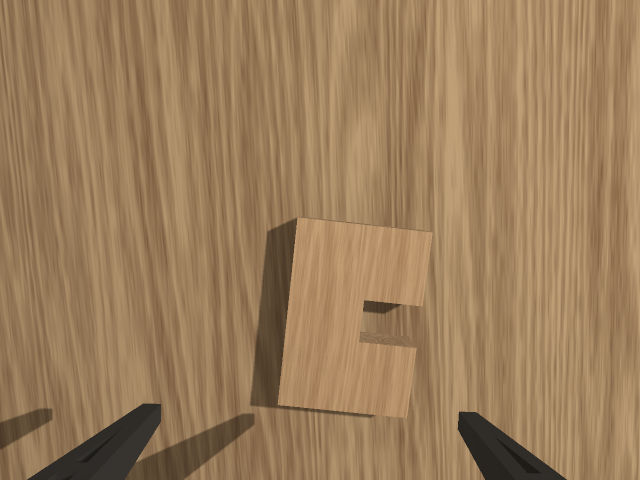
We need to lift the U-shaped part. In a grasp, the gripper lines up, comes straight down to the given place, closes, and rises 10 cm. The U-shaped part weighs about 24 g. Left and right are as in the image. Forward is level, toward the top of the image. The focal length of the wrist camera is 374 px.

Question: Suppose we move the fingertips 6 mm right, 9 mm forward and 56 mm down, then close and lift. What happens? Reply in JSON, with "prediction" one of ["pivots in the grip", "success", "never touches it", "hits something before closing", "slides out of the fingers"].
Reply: {"prediction": "success"}
